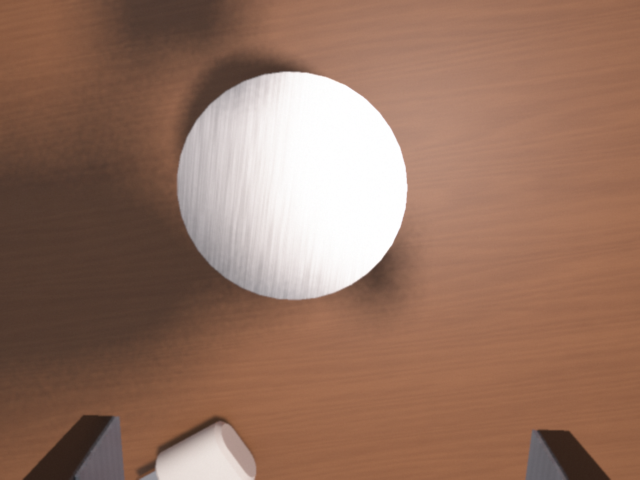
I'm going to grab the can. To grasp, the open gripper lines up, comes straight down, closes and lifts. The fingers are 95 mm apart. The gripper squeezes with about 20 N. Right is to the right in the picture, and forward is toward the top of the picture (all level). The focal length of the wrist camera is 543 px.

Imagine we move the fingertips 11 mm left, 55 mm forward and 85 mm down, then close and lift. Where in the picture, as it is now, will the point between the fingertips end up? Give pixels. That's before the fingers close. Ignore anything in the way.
(296, 181)

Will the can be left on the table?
No
